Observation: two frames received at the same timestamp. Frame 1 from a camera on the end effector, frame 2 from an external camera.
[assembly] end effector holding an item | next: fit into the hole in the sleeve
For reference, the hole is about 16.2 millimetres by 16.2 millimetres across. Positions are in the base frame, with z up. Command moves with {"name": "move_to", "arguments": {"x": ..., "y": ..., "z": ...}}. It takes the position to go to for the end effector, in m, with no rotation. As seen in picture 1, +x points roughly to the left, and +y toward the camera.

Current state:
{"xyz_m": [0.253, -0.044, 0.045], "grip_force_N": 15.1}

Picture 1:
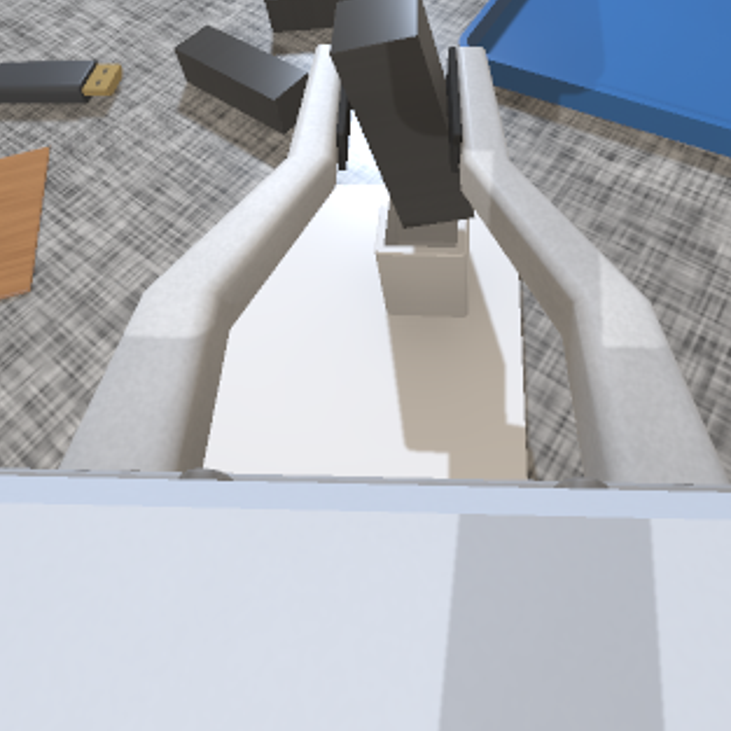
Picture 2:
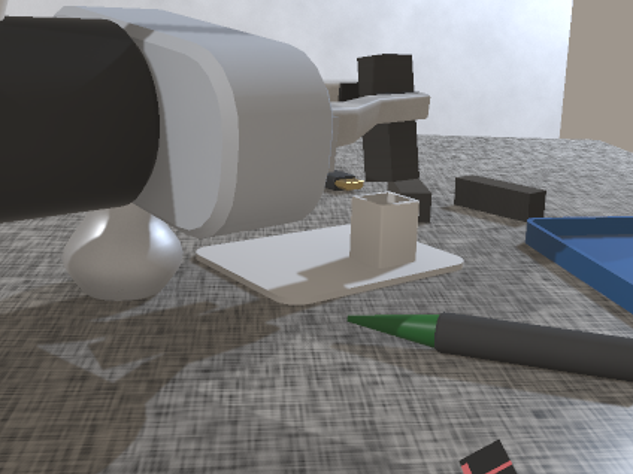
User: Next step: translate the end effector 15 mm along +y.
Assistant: {"name": "move_to", "arguments": {"x": 0.253, "y": -0.029, "z": 0.045}}
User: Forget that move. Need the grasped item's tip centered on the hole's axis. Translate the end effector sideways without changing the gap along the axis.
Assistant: {"name": "move_to", "arguments": {"x": 0.257, "y": -0.044, "z": 0.045}}
